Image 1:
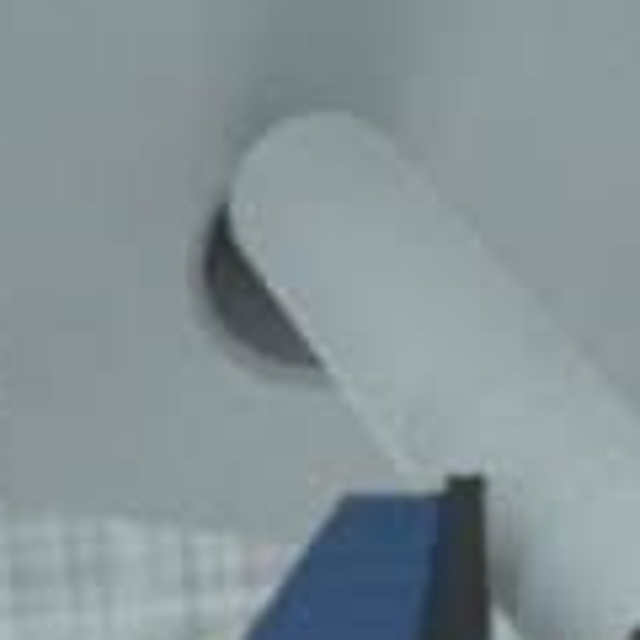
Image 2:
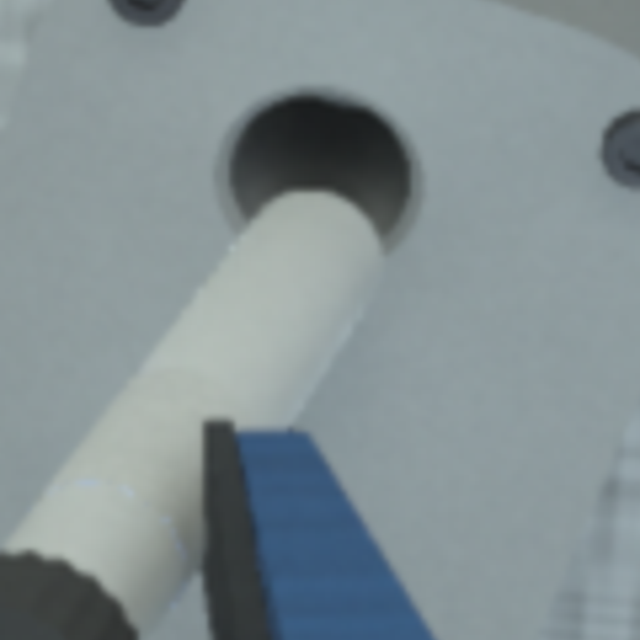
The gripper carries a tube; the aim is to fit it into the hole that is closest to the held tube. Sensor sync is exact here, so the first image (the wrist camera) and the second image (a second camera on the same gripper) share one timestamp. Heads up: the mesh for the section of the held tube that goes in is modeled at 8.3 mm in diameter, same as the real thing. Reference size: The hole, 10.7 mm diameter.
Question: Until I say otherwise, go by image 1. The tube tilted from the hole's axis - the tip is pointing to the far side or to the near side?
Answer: near side
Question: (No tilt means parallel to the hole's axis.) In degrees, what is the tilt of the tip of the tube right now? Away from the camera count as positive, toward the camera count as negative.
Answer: -5°
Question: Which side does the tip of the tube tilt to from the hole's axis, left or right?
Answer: left
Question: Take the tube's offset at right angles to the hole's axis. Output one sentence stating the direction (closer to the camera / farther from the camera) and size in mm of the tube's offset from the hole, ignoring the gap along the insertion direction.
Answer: The tube is 4 mm closer to the camera.
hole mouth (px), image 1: x=320, y=267
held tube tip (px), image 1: x=312, y=190
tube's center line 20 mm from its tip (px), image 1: x=451, y=365
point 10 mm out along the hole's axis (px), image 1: x=348, y=348
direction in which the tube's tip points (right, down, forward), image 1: [-0.37, -0.38, 0.85]
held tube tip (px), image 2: x=318, y=250
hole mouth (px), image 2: x=318, y=181
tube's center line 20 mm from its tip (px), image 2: x=219, y=391
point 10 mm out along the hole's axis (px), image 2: x=299, y=256
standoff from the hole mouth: 1 mm
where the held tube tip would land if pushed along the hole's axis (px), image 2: x=320, y=245
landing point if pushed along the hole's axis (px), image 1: x=310, y=184
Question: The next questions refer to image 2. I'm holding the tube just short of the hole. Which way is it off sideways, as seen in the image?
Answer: Right.
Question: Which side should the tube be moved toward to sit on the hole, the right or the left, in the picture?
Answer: left
